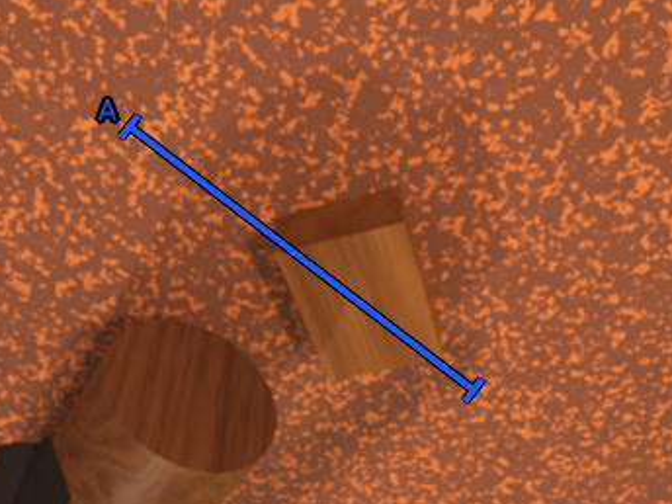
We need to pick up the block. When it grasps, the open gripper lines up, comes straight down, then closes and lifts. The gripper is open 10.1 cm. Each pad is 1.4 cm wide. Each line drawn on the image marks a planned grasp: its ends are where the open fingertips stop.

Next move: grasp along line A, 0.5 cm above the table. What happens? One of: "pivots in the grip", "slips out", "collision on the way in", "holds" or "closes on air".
holds
